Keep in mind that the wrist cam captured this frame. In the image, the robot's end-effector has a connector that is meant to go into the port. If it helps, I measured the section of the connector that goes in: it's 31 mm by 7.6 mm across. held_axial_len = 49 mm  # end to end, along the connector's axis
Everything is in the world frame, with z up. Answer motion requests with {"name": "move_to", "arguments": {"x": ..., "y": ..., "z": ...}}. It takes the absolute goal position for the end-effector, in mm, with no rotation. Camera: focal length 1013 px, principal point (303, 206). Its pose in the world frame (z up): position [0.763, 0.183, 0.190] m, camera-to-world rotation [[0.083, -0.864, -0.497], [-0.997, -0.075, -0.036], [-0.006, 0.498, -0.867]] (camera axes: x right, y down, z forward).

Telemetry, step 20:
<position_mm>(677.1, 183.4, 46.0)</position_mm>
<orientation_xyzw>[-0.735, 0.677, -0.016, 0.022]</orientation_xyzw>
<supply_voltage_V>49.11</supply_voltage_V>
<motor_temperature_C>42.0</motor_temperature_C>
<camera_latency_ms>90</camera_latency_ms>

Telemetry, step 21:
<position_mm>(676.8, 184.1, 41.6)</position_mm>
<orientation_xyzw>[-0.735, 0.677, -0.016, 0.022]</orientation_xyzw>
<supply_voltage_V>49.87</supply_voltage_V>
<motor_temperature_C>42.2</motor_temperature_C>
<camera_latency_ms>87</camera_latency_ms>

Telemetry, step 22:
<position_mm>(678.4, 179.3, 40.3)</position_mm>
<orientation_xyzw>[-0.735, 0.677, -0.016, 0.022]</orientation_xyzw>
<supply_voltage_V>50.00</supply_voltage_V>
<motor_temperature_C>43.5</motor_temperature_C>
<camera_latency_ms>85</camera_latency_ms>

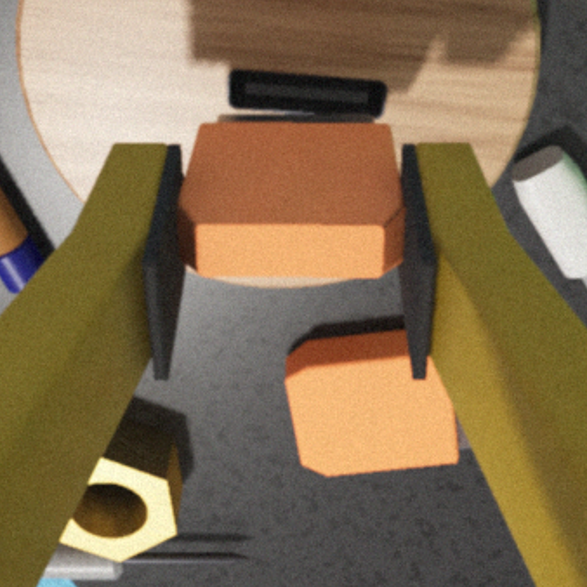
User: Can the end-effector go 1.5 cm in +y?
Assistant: {"name": "move_to", "arguments": {"x": 678.4, "y": 194.3, "z": 40.3}}
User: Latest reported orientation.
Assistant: [-0.735, 0.677, -0.016, 0.022]
